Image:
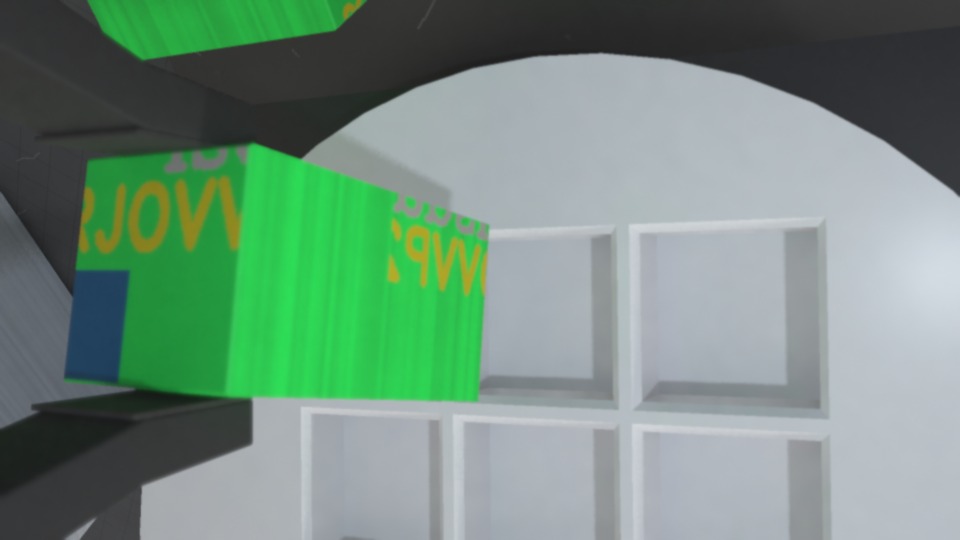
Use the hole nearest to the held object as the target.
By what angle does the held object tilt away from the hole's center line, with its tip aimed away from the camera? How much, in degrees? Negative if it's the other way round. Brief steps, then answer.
If it were straight, the held object would be seen about 29° from end-on
It's seen about 35° from end-on
Its rear end leans 35 - 29 = 6° away from the camera, so its tip points towards the camera
Final answer: -6
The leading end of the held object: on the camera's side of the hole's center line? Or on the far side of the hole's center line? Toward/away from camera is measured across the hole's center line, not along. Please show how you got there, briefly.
Tip at (411, 310), hole at (531, 317)
Gap along the axis ≈ 40.6 mm
Pushed straight in, it lands at (488, 306)
Its miss has a component of 42.7 px away from the camera
Scale that way ≈ 3.62 px/mm
Offset = 42.7 / 3.62 = 11.8 mm
Final answer: far side
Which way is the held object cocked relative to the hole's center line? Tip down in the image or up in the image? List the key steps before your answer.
Tip at (411, 310)
50 mm back along its center line: (249, 284)
If it were straight, that would be at (270, 319)
The difference has a component of 36.7 px up in the image
At about 5.81 px/mm, that's 36.7 / 5.81 = 6.3 mm
Its rear end leans asin(6.3 / 50) = 7° that way, so its tip points down in the image
Final answer: down
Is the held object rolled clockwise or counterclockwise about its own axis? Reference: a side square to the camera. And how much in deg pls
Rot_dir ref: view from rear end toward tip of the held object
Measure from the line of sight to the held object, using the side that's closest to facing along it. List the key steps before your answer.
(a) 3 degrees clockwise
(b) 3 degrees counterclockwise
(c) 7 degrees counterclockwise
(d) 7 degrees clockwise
Across its tip, its midline runs from (406, 393) to (417, 229)
Square to the camera, that would run from (398, 392) to (425, 230)
So it's rolled about 7° counterclockwise
Final answer: c
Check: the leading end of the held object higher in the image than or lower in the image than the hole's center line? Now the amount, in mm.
3.5 mm higher
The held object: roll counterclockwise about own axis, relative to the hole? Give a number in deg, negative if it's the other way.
-1
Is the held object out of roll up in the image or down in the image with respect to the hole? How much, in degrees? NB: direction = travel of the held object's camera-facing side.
1 degree down
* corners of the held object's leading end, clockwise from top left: (353, 231), (488, 227), (477, 399), (340, 388)
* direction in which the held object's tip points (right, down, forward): [0.50, 0.13, 0.86]
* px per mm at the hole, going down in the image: 4.0
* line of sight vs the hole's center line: 22 degrees
